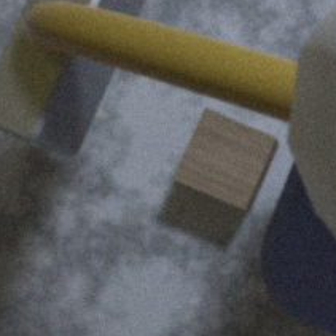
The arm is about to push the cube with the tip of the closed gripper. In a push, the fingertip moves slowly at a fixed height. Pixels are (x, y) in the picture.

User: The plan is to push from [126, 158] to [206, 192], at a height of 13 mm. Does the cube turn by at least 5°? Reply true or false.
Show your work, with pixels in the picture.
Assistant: In the picture, it goes mostly right.
The center of mass is at [228, 161].
The push's line passes below the center of mass.
Pushing right, below the center of mass, turns it counterclockwise.
Answer: true
